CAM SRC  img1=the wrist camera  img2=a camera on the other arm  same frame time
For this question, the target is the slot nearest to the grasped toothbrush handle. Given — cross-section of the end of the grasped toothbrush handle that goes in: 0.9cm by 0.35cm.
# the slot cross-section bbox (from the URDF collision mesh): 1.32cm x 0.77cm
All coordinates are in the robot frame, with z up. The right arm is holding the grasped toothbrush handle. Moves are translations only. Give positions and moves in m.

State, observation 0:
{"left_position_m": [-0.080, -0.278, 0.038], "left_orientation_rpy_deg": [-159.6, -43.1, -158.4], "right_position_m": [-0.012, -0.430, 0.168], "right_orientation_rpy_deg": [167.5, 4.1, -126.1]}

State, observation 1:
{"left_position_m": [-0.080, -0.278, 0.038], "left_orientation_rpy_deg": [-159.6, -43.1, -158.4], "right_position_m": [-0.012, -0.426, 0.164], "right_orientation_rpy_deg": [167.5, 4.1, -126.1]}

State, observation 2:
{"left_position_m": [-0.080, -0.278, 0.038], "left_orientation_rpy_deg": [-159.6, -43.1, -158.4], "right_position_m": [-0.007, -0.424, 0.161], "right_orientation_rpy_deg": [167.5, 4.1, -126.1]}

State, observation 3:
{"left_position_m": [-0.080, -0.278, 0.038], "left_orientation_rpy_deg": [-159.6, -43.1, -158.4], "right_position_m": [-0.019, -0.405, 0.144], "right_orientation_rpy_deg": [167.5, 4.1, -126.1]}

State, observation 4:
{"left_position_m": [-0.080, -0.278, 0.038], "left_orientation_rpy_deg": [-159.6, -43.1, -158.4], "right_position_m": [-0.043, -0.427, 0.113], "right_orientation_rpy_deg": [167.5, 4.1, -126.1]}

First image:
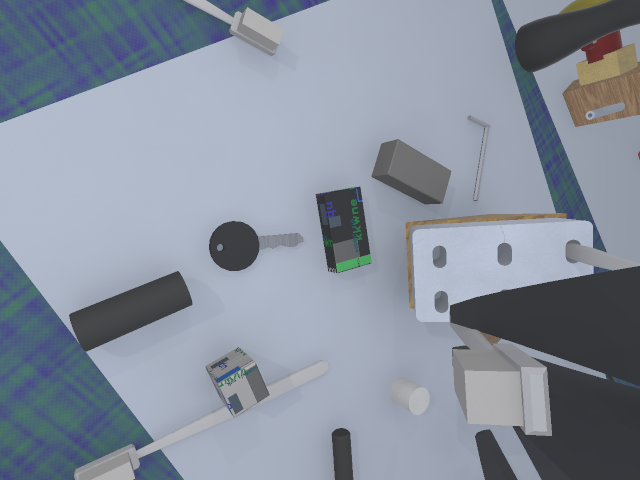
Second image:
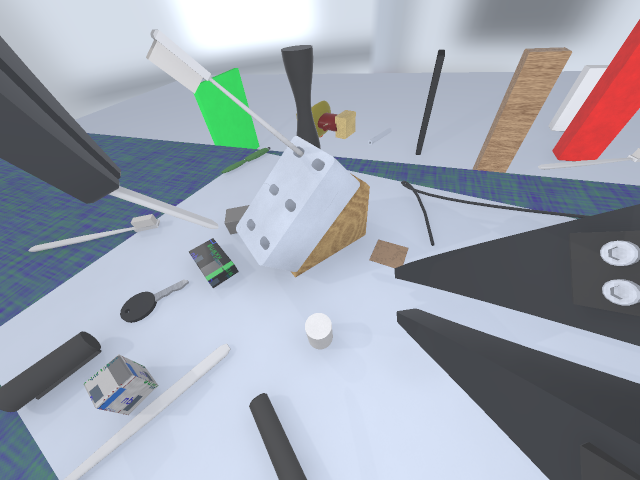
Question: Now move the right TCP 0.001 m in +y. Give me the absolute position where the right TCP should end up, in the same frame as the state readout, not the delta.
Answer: [-0.043, -0.426, 0.113]
